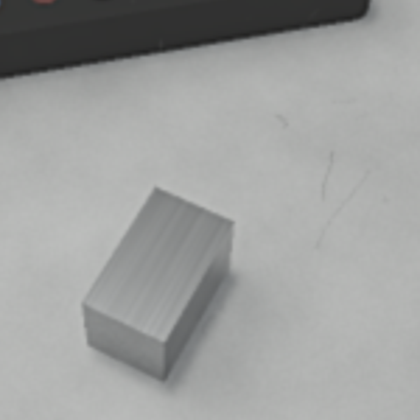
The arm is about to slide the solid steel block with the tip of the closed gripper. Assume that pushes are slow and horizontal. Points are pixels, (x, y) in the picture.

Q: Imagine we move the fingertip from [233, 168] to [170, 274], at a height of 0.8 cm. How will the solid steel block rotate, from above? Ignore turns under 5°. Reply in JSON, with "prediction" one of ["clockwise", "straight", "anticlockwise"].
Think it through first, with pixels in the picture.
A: In the picture, it goes mostly down.
The center of mass is at [159, 284]. Projected to the push's height, it's at [159, 291].
The push's line passes through the center of mass.
Pushing down, through the center of mass, slides it with almost no turn.
Answer: {"prediction": "straight"}
